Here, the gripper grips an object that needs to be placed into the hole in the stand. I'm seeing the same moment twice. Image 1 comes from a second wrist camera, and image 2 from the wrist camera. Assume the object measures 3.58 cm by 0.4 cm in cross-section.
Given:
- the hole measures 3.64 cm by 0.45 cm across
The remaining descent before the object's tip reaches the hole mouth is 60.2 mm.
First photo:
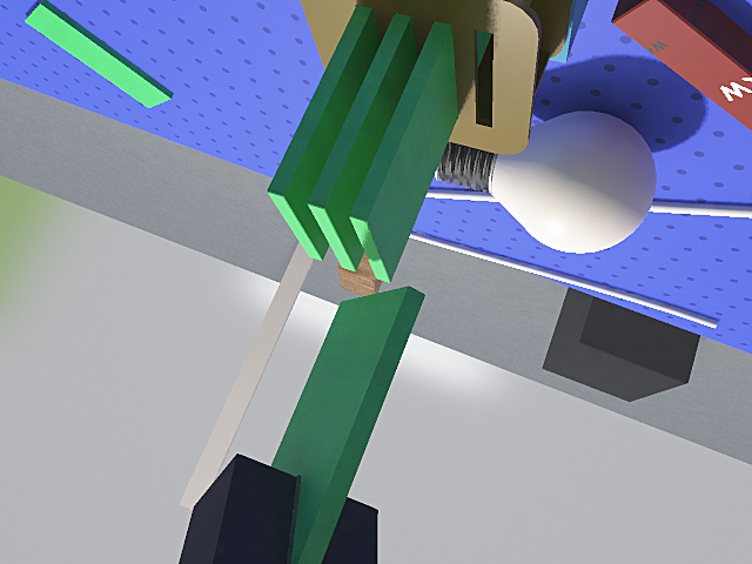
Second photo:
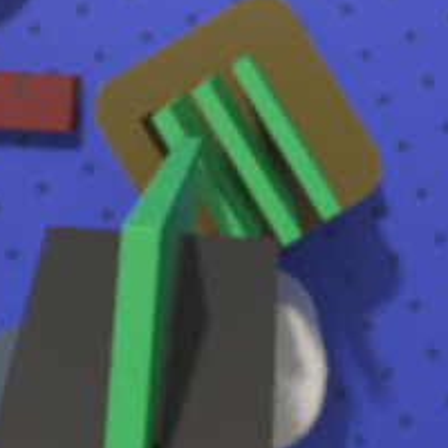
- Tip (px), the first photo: (378, 298)
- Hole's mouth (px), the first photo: (483, 83)
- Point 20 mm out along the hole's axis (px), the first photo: (456, 152)
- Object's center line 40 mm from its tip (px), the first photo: (304, 479)
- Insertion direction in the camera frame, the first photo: [0.37, -0.89, 0.27]
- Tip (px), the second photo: (184, 232)
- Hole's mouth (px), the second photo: (183, 176)
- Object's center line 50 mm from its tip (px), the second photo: (158, 310)
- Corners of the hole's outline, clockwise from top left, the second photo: (138, 119), (153, 110), (228, 234), (212, 243)
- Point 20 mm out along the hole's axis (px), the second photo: (176, 190)
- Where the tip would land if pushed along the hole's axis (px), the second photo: (200, 182)
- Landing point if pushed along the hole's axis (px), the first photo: (471, 71)
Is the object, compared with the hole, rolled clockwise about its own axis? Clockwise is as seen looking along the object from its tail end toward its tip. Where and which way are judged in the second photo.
Yes
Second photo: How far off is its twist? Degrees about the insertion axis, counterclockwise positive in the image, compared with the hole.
-35
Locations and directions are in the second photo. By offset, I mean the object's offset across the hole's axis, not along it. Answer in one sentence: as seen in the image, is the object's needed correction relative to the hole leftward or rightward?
Its needed correction is leftward.
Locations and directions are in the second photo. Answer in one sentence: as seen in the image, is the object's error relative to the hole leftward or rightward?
Its error is rightward.
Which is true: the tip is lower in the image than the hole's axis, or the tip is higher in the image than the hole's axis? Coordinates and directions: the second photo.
Lower
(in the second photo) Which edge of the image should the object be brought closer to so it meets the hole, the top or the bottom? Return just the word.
top
